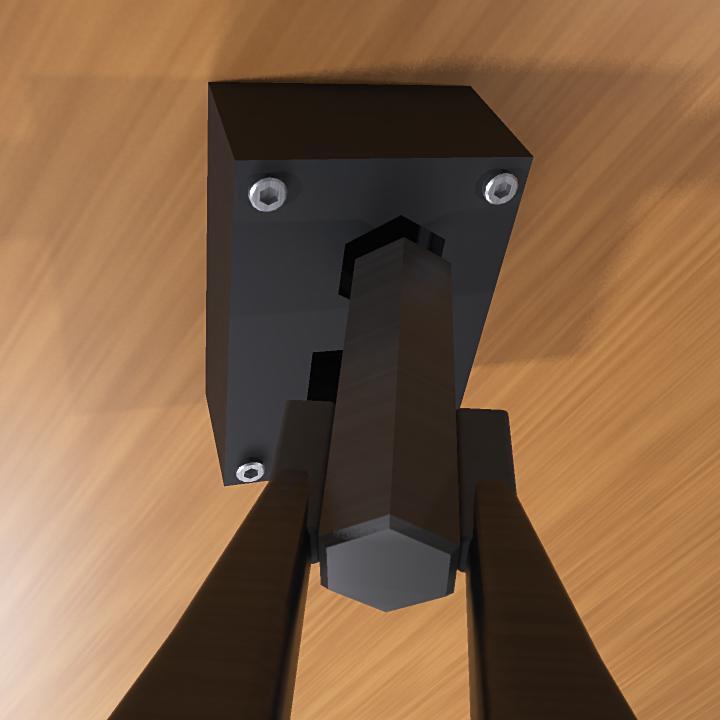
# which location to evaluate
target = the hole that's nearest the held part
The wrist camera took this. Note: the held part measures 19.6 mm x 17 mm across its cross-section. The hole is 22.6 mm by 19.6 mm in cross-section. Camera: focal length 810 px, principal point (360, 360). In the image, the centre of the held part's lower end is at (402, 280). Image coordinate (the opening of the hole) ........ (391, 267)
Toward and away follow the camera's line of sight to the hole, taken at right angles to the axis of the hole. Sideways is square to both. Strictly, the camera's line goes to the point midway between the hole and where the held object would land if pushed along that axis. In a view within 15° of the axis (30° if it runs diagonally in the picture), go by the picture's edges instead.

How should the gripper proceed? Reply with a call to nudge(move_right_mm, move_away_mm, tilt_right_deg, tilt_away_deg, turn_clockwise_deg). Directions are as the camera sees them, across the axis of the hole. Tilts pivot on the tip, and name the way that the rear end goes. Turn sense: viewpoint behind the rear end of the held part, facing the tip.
nudge(-0.6, 0.7, 17, 11, 7)

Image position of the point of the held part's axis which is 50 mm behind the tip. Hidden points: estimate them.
(391, 489)

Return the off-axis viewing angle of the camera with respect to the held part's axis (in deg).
34°

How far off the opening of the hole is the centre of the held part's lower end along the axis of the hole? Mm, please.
5.6 mm

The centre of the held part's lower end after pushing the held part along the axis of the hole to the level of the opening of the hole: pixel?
(393, 263)
